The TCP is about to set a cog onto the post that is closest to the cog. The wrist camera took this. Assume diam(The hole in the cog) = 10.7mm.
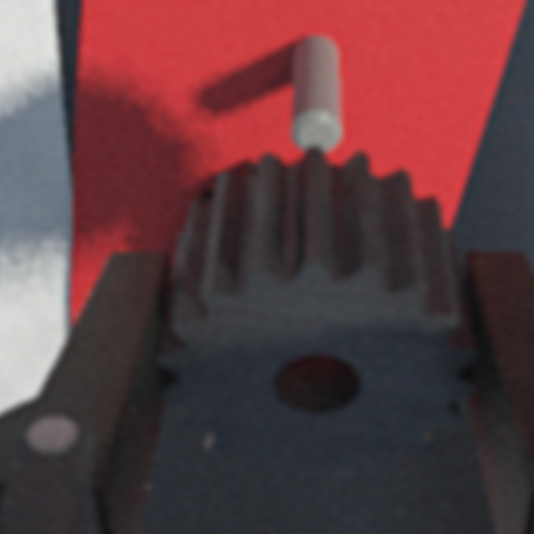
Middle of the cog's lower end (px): [317, 262]
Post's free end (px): [316, 136]
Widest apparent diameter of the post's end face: 36 px
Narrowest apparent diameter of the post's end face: 30 px
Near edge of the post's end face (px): [316, 121]
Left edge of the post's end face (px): [298, 136]
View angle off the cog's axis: 40 deg
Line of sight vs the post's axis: 32 deg
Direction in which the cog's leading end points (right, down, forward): [0.00, -0.66, 0.76]
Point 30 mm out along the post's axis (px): [315, 251]
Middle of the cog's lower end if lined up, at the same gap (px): [315, 267]
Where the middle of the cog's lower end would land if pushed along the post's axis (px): [317, 132]
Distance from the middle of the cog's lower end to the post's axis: 0.9 mm
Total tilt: 0 deg
